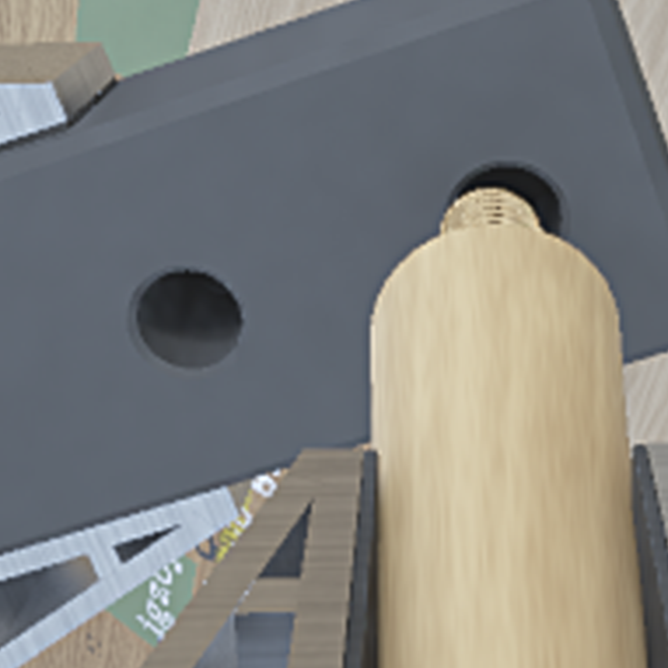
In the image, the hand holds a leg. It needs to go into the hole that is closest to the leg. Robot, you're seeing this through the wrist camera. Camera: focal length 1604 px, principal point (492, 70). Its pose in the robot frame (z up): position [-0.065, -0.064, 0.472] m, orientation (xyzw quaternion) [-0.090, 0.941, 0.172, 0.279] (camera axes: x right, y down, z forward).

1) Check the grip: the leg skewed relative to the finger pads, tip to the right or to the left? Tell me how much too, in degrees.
0.0°
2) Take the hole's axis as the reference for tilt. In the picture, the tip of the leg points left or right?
left
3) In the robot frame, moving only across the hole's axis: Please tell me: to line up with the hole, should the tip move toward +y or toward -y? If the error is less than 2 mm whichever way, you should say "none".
none
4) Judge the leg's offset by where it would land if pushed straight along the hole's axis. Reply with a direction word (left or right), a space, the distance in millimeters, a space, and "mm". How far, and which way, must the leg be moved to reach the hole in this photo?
right 2 mm
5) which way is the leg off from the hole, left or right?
left
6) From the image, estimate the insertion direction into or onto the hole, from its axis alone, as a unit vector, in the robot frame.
[0.51, 0.12, -0.85]
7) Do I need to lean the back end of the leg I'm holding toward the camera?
Yes.
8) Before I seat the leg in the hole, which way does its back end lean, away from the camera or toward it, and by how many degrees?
Away from the camera, by 4.9 degrees.
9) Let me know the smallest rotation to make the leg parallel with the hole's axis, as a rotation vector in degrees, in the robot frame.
[4, 4, 3]
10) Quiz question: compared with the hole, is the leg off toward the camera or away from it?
Away from it
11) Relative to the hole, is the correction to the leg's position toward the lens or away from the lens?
Toward the lens
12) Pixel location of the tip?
(490, 233)
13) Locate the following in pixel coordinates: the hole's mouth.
(507, 220)
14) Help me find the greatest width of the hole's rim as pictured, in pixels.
110 px
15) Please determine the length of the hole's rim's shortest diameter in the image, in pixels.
103 px
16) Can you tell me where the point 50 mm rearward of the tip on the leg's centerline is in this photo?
(506, 554)
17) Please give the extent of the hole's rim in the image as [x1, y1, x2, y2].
[452, 168, 562, 272]
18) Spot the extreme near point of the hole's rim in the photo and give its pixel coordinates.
(513, 168)
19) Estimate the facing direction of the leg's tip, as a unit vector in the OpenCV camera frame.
[-0.02, -0.34, 0.94]
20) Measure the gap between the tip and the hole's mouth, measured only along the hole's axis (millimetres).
1 mm
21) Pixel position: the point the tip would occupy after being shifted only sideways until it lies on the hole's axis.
(507, 224)
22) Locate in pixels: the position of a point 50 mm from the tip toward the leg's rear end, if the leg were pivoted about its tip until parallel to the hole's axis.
(457, 495)
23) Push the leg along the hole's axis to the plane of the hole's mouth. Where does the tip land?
(490, 229)
